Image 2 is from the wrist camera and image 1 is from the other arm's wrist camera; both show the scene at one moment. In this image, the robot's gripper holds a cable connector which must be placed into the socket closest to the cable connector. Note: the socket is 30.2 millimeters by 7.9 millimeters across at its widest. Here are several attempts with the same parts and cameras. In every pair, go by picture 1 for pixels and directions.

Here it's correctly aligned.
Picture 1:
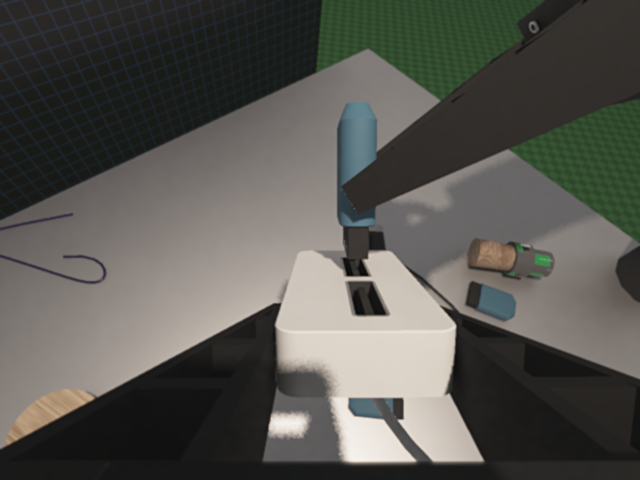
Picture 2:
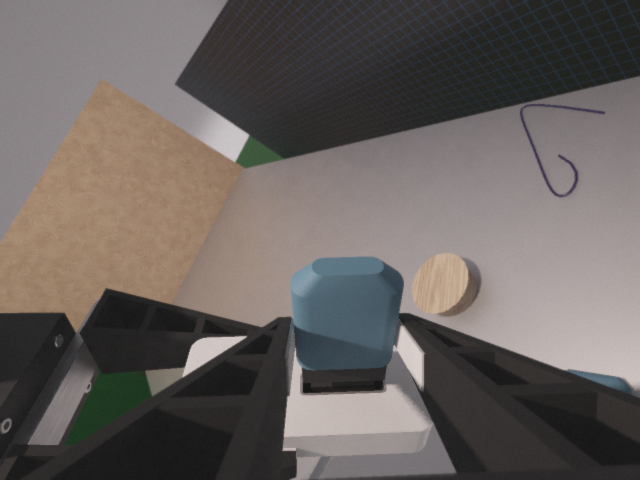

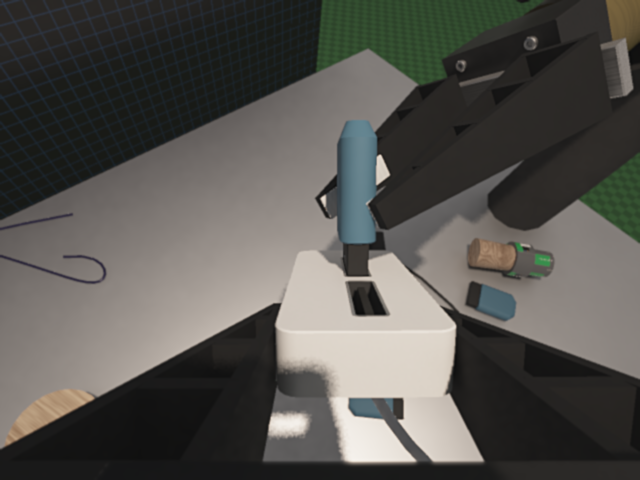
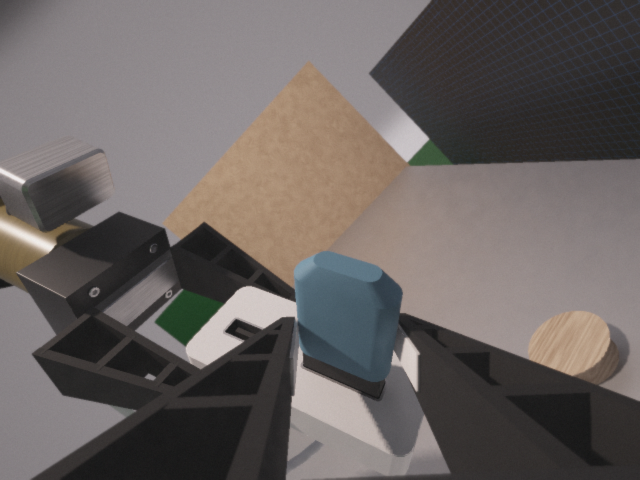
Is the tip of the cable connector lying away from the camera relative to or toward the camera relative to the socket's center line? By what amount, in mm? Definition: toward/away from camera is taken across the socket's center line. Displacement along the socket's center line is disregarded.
toward, 0.1 mm
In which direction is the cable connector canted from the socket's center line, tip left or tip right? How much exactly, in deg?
0°
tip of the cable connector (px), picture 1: (354, 265)
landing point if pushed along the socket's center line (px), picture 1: (354, 266)

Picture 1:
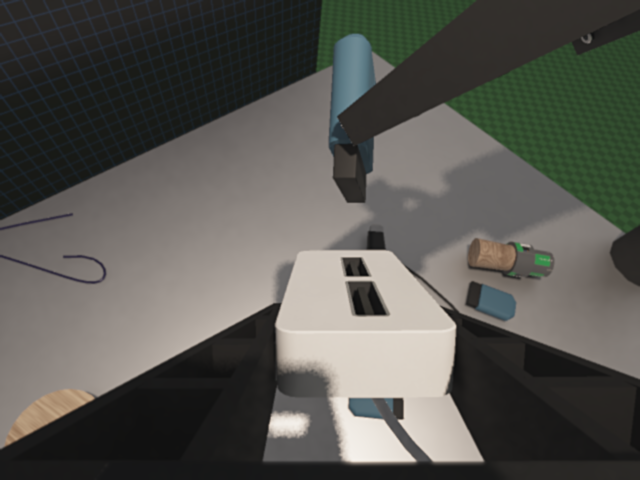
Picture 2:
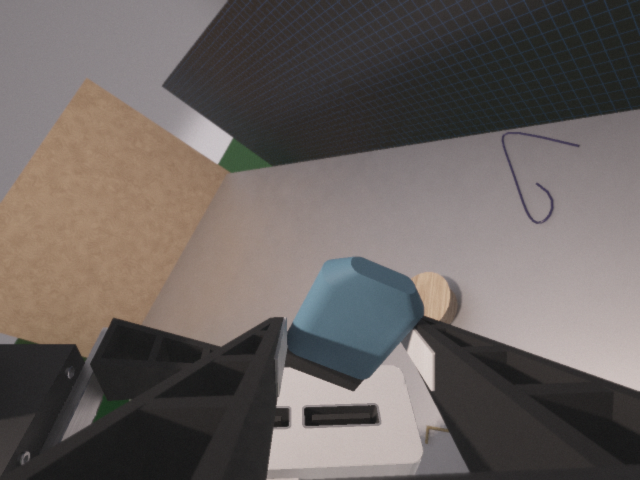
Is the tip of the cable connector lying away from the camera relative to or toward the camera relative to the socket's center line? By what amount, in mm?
toward, 10.6 mm
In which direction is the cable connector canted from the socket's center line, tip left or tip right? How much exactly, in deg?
left, 2°
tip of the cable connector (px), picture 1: (350, 192)
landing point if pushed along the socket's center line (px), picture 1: (350, 273)
